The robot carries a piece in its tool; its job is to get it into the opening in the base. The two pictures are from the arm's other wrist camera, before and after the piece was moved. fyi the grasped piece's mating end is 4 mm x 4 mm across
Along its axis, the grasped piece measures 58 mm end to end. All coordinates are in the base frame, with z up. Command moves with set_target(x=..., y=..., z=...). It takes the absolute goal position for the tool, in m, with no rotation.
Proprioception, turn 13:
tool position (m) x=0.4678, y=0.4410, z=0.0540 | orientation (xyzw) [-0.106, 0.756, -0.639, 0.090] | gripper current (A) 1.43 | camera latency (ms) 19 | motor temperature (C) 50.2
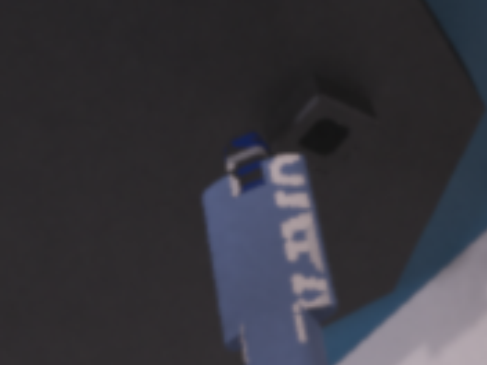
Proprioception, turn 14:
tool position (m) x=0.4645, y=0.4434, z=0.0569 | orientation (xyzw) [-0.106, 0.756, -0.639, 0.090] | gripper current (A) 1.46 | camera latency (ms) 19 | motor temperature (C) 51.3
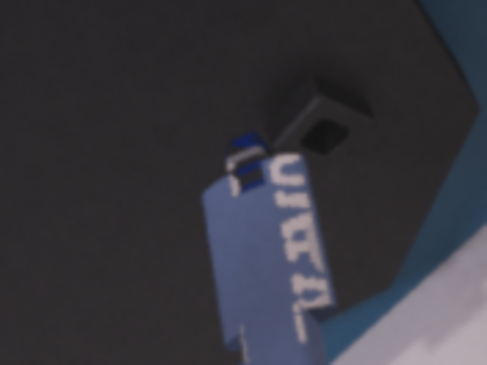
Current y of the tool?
0.4434 m
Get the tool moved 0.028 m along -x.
set_target(x=0.4365, y=0.4434, z=0.0569)
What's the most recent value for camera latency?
19 ms
